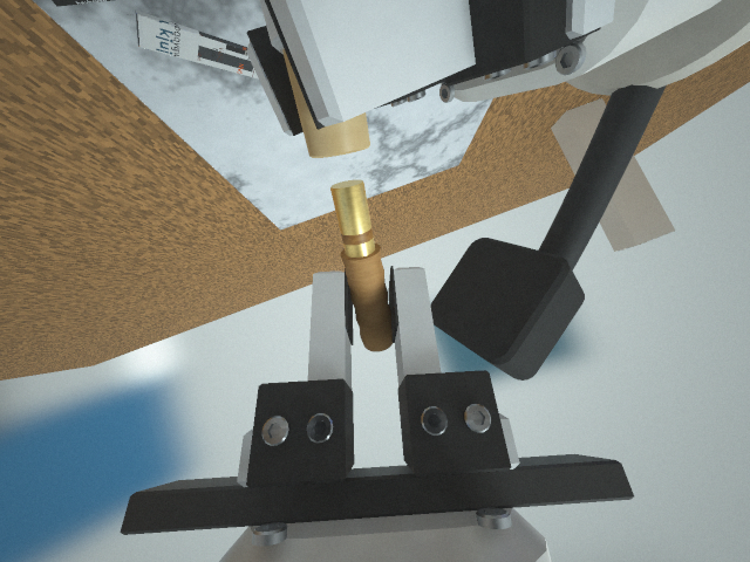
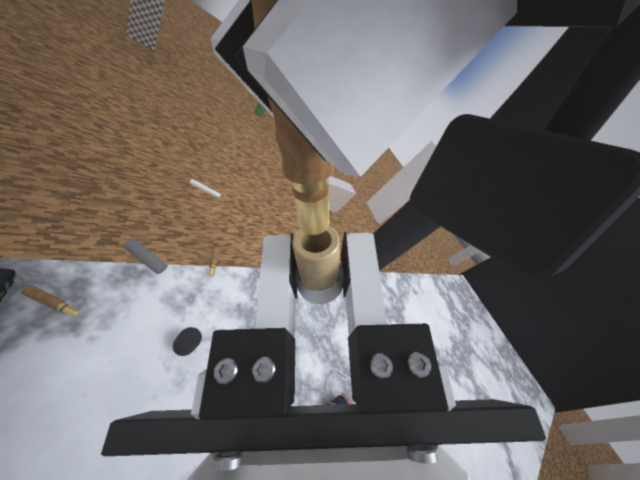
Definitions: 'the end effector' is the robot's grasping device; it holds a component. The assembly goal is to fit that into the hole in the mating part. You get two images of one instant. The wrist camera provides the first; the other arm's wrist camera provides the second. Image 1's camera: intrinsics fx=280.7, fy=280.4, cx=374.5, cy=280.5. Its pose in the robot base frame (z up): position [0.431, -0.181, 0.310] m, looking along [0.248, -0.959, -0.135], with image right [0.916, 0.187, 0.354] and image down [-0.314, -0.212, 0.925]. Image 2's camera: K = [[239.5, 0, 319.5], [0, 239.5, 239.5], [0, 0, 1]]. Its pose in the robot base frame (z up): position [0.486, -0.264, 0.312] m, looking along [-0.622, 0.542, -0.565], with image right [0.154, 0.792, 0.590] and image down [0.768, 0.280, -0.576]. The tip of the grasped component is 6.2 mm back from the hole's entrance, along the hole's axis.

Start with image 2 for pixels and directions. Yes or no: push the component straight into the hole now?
Yes. It's lined up and straight, so guide it straight in.
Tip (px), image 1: (346, 183)
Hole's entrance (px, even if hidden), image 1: (340, 152)
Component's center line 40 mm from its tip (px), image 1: (376, 328)
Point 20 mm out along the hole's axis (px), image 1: (358, 243)
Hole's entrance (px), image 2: (315, 239)
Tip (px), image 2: (314, 223)
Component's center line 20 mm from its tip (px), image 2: (306, 146)
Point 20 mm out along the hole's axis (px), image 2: (309, 175)
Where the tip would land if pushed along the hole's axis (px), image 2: (315, 240)
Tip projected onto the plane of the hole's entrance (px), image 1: (340, 152)
